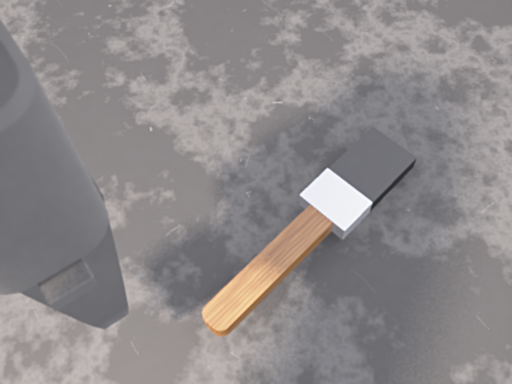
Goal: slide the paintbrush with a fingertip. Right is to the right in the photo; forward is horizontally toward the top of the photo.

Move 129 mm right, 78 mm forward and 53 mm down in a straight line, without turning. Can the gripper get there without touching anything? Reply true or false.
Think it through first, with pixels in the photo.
Path of the gripper's tip: (111, 312) to (356, 214)
Height above the table: 60 mm to 7 mm
After 142 mm, a finger hits the paintbrush at (332, 221).
Answer: false
